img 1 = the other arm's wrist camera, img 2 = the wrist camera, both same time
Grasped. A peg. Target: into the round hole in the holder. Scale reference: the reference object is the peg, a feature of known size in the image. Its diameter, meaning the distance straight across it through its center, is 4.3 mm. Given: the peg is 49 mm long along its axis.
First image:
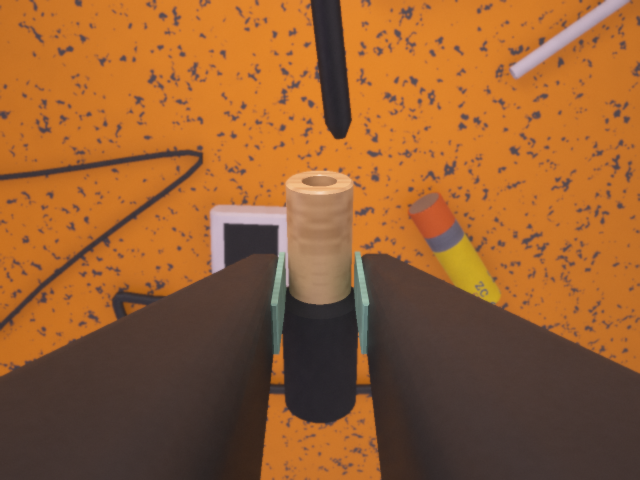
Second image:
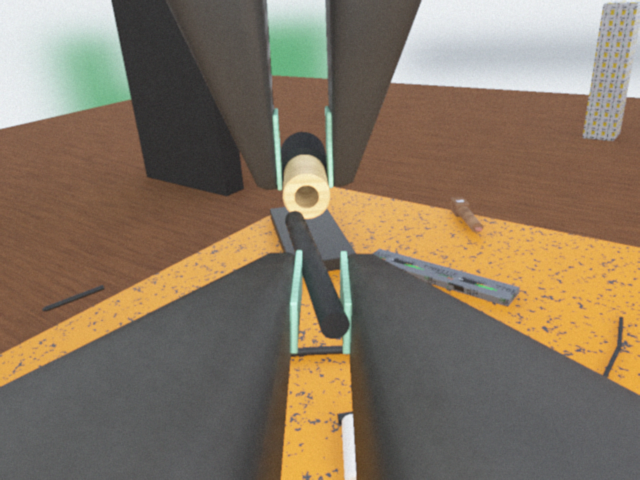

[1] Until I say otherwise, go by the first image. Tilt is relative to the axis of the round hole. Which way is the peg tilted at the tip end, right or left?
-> Right
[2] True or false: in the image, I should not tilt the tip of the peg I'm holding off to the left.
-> False
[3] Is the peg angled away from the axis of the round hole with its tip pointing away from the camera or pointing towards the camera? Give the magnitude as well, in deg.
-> 0°
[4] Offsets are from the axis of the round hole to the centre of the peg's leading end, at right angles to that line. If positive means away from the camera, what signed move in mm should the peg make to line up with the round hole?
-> -2.3 mm
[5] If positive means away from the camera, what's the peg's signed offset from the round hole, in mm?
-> +2.3 mm
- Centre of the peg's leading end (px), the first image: x=340, y=137
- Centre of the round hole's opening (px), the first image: x=319, y=180
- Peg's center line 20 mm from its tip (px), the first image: x=325, y=2
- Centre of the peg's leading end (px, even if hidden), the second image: x=293, y=216
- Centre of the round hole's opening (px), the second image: x=306, y=197
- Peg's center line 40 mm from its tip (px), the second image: x=324, y=298
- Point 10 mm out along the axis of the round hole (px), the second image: x=307, y=210
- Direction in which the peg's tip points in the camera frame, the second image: [-0.17, -0.36, 0.92]
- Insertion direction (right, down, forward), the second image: [-0.05, -0.37, 0.93]
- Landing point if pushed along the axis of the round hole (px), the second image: x=293, y=207
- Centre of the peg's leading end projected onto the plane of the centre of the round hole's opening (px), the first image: x=339, y=175
